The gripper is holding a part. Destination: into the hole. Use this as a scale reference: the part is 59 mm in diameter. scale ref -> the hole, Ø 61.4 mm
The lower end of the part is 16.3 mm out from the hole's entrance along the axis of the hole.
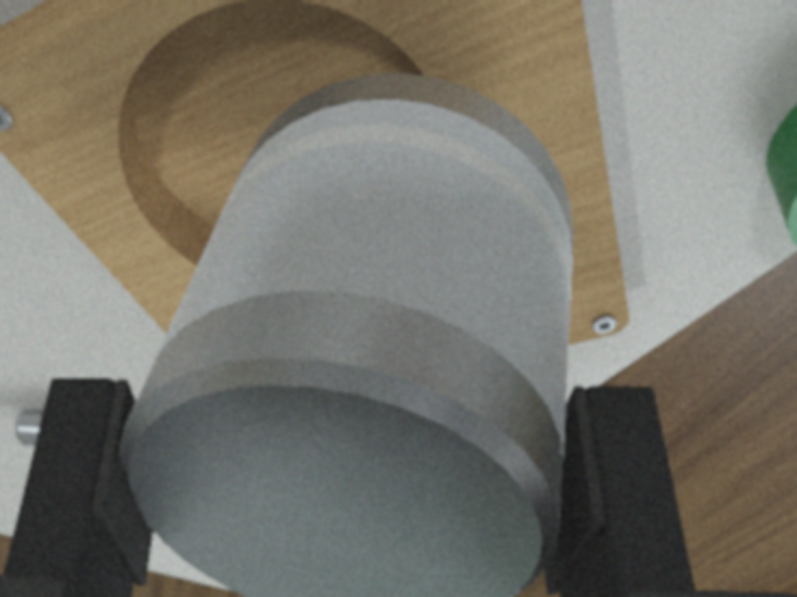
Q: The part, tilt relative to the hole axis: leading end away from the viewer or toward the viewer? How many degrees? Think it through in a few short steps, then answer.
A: If it were straight, the part would be seen about 42° from end-on
It's seen about 37° from end-on
Its rear end leans 42 - 37 = 5° toward the viewer, so its leading end points away from the viewer
Final answer: Away, 5°

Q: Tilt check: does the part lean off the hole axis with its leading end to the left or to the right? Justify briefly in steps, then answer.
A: Leading end at [399, 240]
50 mm back along its center line: [346, 457]
If it were straight, that would be at [404, 480]
The difference has a component of 59.6 px to the left
At about 6.9 px/mm, that's 59.6 / 6.9 = 8.6 mm
Its rear end leans asin(8.6 / 50) = 10° that way, so its leading end points to the right
Final answer: Right

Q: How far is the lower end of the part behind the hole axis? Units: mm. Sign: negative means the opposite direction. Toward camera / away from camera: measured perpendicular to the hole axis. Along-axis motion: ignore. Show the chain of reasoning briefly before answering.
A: Leading end at [399, 240], hole at [284, 173]
Gap along the axis ≈ 16.3 mm
Pushed straight in, it lands at [398, 178]
Its miss has a component of 2.3 px away from the viewer
Scale that way ≈ 4.63 px/mm
Offset = 2.3 / 4.63 = 0.5 mm
Final answer: 0.5
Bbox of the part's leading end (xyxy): [250, 81, 560, 354]
